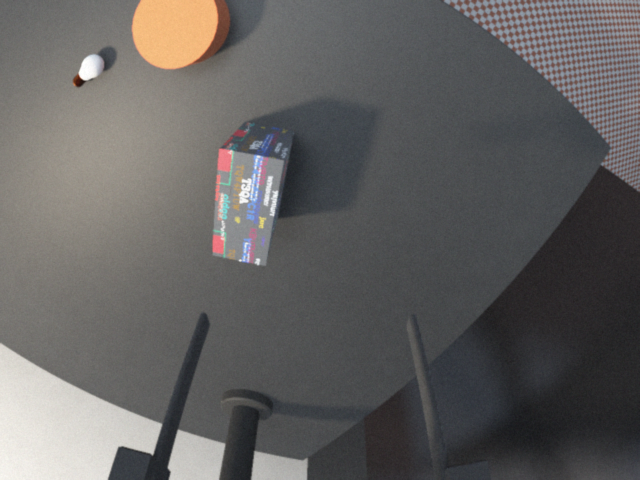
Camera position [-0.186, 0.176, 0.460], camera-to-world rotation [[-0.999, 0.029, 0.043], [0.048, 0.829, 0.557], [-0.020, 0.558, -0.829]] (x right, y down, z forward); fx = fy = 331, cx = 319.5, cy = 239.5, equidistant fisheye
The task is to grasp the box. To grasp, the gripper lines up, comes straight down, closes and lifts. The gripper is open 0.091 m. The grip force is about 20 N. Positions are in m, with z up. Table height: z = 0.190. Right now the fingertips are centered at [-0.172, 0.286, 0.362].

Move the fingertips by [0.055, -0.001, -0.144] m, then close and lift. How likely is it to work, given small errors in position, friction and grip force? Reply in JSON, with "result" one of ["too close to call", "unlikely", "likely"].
{"result": "likely"}

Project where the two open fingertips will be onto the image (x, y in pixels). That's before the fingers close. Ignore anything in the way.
[198, 188] and [304, 185]
